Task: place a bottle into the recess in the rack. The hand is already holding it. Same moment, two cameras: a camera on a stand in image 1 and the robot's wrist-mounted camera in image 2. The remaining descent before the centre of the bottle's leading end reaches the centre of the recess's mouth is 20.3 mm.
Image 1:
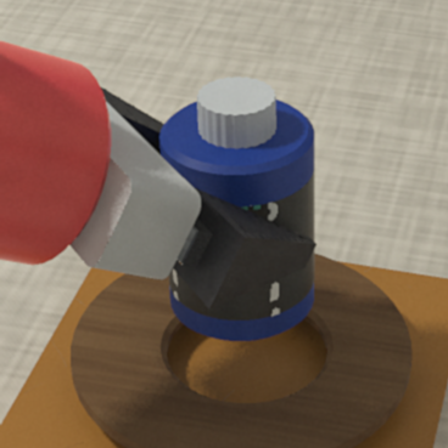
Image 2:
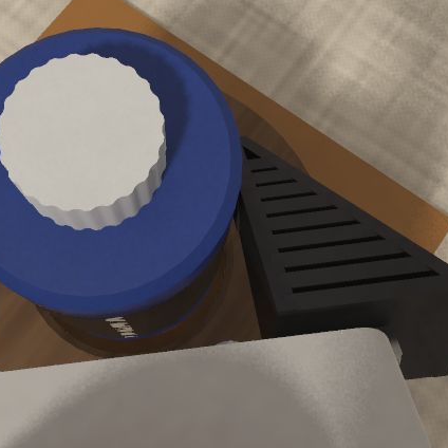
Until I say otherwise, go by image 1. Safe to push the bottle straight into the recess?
Yes. It's lined up and straight, so guide it straight in.
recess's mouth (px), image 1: (247, 344)
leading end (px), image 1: (242, 300)
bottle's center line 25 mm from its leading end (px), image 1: (240, 240)
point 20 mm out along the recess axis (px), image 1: (247, 299)
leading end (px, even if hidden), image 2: (125, 243)
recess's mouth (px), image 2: (128, 252)
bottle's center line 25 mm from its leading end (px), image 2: (116, 220)
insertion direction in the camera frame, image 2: [0.02, 0.30, 0.95]
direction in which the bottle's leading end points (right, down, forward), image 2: [0.06, 0.28, 0.96]
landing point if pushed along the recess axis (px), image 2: (128, 258)
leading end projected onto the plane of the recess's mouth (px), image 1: (242, 345)
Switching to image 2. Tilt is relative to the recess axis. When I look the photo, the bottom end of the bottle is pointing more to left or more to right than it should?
right
